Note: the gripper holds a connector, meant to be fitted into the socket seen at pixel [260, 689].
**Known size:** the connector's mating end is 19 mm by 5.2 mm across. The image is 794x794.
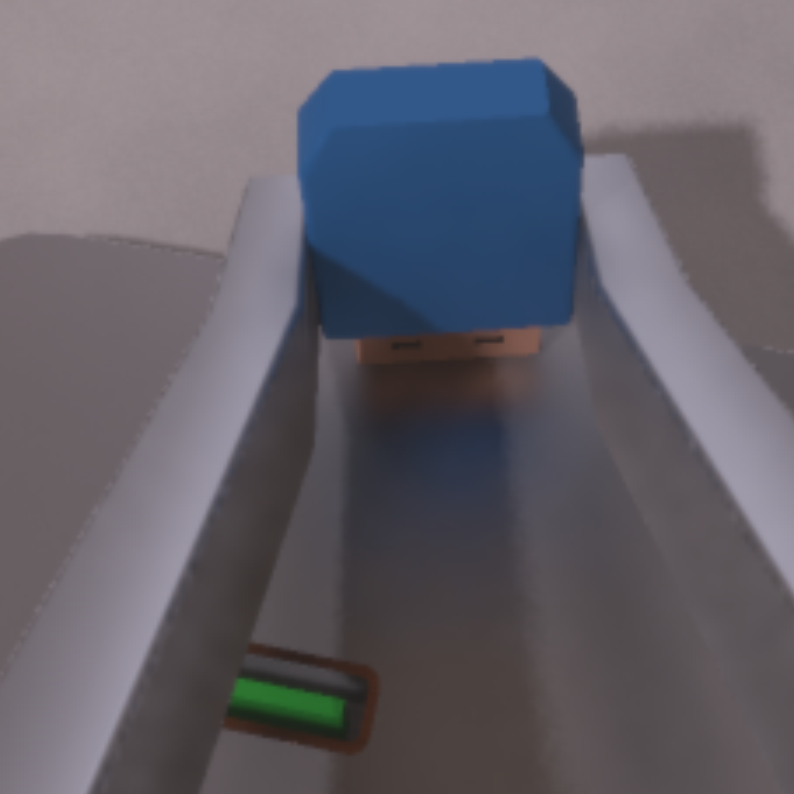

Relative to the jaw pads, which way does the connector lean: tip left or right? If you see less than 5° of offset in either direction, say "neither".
neither
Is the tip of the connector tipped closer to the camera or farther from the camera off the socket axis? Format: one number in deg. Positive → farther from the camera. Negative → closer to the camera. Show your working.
If it were straight, the connector would be seen about 28° from end-on
It's seen about 28° from end-on
Its upper end leans 28 - 28 = 0°
Answer: 0
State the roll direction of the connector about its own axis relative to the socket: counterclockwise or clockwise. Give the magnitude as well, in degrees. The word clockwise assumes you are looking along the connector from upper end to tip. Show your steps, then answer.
Across its tip, its midline runs from (356, 343) to (537, 331)
Matched to the socket, that would run from (358, 322) to (537, 352)
So it's rolled about 14° counterclockwise
Answer: Counterclockwise, 14°
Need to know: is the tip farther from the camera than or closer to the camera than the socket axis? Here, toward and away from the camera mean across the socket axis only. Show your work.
Tip at (447, 337), socket at (260, 689)
Gap along the axis ≈ 1.2 mm
Pushed straight in, it lands at (447, 342)
Its miss has a component of 305.3 px farther from the camera
Scale that way ≈ 10.16 px/mm
Offset = 305.3 / 10.16 = 30.0 mm
Answer: Farther
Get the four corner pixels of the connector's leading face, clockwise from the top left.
(356, 320), (535, 308), (540, 354), (357, 366)
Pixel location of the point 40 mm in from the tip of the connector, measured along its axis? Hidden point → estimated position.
(437, 111)
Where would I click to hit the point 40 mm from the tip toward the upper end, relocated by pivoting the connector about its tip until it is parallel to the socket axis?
(437, 111)
